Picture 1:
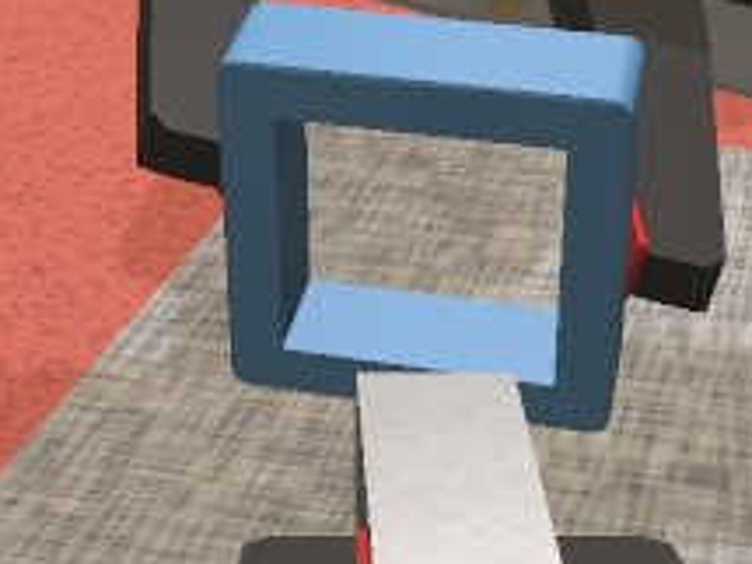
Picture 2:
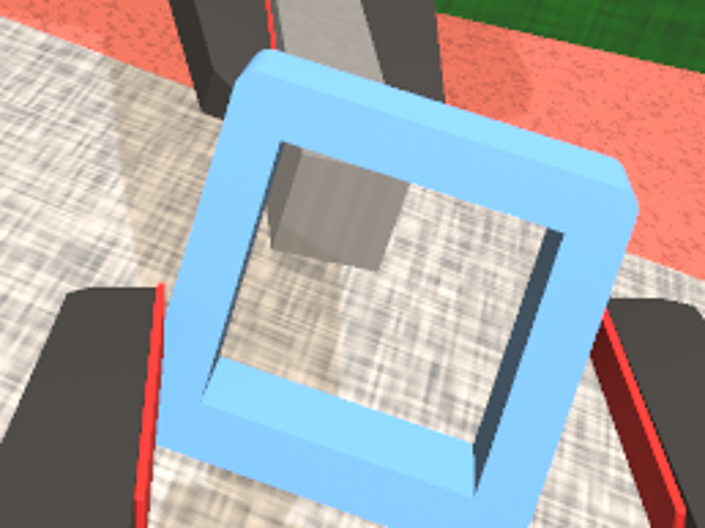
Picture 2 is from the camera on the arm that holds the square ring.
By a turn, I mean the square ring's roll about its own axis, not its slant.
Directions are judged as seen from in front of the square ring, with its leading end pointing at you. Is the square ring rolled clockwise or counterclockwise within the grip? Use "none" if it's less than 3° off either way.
counterclockwise

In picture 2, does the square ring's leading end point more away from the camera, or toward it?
away

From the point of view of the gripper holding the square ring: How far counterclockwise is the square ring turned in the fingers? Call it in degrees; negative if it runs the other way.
-15

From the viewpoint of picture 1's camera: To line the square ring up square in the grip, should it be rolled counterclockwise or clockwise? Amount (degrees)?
clockwise, 15°
